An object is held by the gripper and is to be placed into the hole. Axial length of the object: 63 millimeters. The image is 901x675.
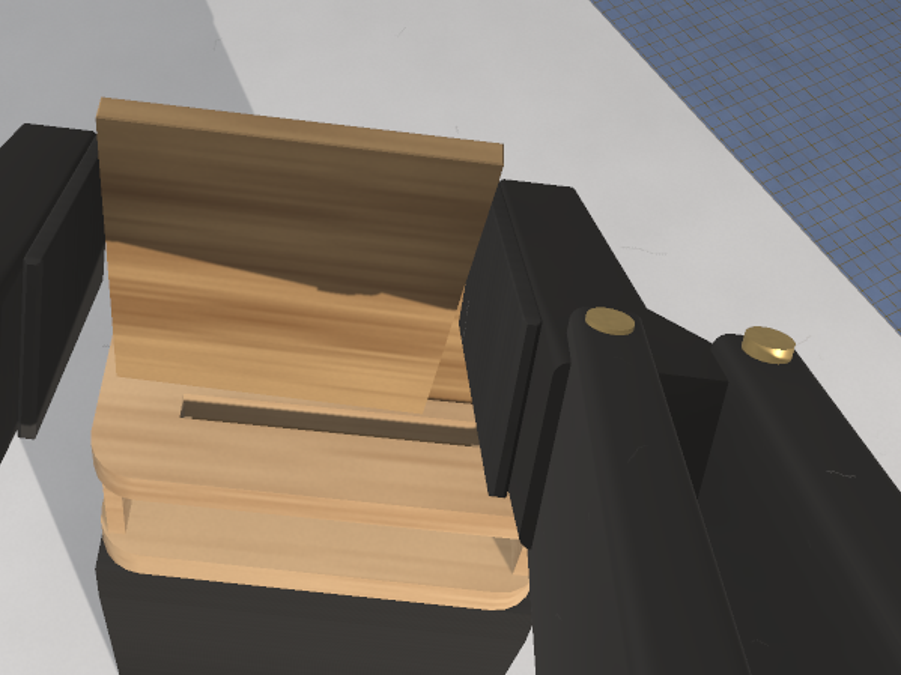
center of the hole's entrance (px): (334, 420)
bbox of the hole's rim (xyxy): [179, 393, 489, 448]

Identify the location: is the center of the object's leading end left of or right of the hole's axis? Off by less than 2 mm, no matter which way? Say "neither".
left

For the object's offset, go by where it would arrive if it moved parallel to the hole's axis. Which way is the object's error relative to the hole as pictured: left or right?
Left
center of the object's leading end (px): (270, 386)

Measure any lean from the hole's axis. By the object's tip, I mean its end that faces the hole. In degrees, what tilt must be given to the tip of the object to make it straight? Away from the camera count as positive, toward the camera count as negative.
-5°

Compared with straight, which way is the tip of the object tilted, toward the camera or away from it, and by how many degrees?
Away from the camera, 5°
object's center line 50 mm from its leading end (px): (292, 195)
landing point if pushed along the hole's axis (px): (268, 411)

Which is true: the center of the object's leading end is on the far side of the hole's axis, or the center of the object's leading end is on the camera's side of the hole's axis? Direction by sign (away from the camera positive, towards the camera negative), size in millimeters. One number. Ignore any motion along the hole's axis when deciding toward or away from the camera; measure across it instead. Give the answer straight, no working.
0

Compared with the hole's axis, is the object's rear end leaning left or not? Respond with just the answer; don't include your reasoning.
no

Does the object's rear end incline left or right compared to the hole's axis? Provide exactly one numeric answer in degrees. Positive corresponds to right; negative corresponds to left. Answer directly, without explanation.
2
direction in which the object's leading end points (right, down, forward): [-0.05, 0.63, 0.78]

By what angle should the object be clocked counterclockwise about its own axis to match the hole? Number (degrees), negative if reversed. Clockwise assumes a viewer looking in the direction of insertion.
0
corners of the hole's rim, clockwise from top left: (183, 393), (488, 423), (489, 448), (179, 417)
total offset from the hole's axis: 11 mm
